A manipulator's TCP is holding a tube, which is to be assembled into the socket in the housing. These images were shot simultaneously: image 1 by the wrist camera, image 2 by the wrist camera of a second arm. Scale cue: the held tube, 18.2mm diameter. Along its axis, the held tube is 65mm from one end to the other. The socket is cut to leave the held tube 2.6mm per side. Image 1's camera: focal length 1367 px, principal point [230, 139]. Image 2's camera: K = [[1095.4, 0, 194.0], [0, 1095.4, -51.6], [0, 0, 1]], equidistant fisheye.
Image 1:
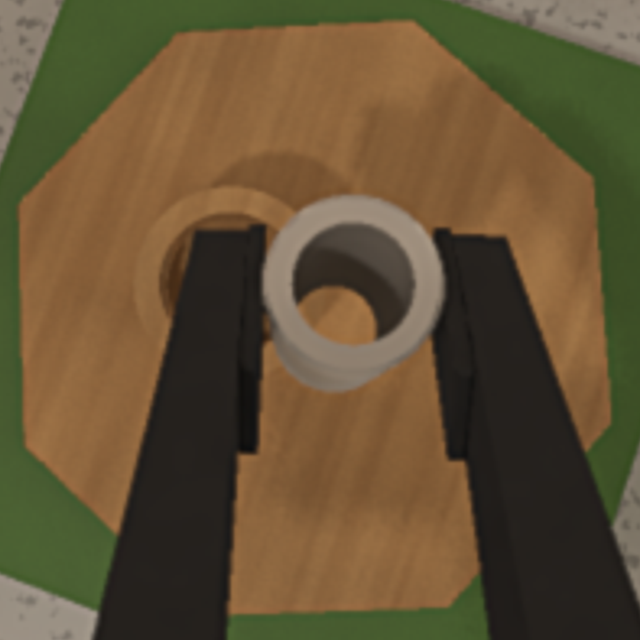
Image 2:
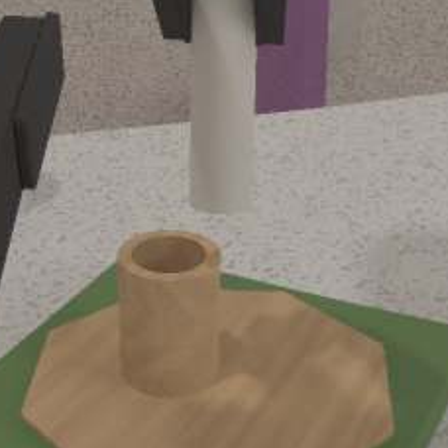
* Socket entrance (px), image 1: [229, 282]
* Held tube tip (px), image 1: [333, 328]
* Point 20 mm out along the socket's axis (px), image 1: [223, 280]
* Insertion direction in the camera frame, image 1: [0.04, 0.12, 0.99]
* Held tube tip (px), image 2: [220, 202]
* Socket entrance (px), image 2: [168, 254]
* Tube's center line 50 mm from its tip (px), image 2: [223, 36]
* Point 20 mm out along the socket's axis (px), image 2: [168, 196]
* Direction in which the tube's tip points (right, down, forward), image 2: [-0.01, 0.99, 0.16]
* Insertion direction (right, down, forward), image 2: [0.00, 0.97, 0.24]
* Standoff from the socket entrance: 22.6 mm
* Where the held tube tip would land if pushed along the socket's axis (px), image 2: [219, 269]
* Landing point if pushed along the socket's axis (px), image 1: [329, 326]
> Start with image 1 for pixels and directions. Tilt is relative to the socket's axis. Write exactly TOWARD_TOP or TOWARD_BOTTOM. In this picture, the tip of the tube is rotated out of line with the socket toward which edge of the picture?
TOWARD_BOTTOM
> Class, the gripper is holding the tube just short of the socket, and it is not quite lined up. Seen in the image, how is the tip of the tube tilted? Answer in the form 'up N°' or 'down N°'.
down 5°
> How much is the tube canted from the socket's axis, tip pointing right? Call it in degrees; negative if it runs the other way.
0
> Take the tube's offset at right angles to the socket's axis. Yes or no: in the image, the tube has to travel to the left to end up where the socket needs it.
Yes
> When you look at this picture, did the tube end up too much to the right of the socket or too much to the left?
right
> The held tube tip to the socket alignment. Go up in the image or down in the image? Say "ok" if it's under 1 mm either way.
Up
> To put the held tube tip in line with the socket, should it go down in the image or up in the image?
Up
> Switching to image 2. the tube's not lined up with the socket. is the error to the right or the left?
to the right
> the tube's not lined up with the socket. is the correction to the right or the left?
to the left
